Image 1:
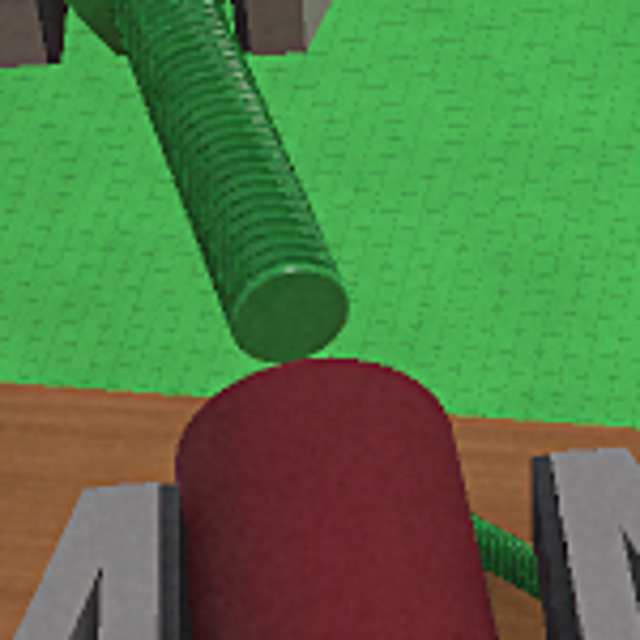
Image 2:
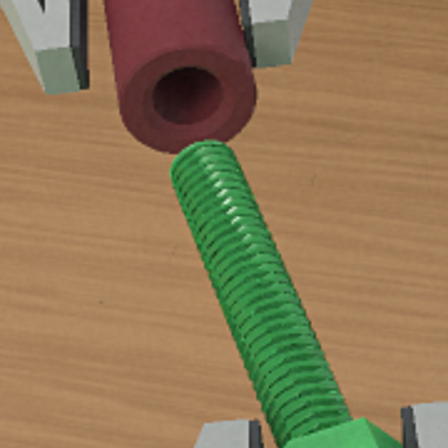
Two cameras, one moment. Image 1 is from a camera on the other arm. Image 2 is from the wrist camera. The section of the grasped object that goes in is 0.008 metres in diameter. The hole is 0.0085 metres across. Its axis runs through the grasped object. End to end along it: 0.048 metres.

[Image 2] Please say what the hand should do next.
Tilt the grasped object's rear end 8.3° to the left and 4.6° toward the viewer, pivoting on its tip. Then push it straight in.
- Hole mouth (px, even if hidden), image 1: (313, 452)
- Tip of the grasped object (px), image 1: (291, 317)
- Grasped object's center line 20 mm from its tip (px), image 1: (219, 139)
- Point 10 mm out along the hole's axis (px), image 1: (294, 333)
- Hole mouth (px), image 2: (188, 103)
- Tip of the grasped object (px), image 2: (201, 165)
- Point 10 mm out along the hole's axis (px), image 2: (199, 157)
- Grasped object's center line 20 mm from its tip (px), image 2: (256, 294)
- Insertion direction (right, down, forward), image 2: [-0.17, -0.71, 0.69]
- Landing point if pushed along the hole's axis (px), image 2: (189, 102)
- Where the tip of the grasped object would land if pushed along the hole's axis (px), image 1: (312, 451)
